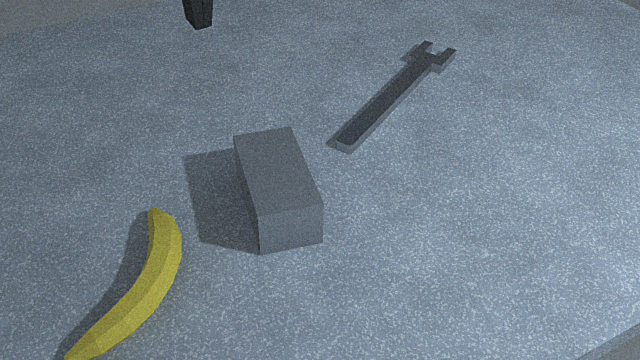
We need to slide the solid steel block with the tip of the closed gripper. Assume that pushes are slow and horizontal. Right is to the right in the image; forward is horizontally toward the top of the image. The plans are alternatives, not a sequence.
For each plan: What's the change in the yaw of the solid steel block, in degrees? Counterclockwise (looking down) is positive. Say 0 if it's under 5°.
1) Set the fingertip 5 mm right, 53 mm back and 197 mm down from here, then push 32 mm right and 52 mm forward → 19
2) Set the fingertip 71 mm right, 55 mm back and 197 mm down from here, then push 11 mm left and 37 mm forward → 0
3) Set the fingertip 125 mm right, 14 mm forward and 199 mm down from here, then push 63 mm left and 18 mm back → -25
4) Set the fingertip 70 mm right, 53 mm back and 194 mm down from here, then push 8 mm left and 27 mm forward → 0
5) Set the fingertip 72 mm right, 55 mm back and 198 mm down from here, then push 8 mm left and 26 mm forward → 0
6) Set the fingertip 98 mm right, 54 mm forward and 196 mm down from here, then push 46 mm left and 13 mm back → 22
